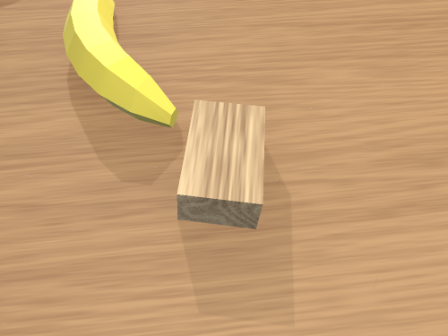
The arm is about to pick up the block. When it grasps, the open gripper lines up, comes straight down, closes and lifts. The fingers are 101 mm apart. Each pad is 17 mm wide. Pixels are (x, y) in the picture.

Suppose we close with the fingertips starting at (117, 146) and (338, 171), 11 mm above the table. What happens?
It's held firmly, and lifts cleanly.
